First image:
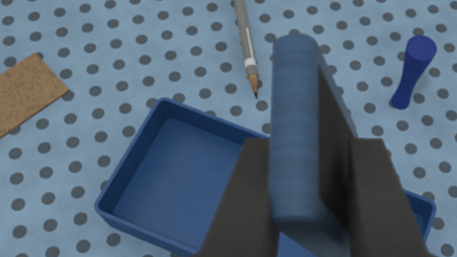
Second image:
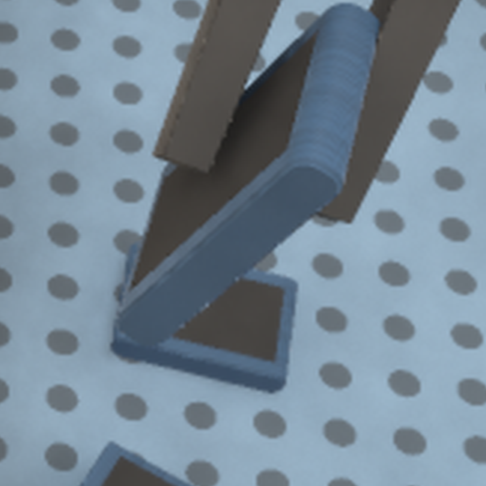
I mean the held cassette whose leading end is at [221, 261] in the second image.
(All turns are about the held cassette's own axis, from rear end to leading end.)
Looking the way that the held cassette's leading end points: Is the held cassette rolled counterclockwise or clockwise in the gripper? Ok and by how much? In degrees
15 degrees counterclockwise
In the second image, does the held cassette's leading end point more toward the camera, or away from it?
Toward
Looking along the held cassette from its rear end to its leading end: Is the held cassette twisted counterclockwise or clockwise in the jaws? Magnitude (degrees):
15 degrees counterclockwise
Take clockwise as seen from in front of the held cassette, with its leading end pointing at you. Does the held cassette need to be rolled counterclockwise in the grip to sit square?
Yes
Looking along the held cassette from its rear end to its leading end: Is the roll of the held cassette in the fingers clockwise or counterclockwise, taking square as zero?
Counterclockwise
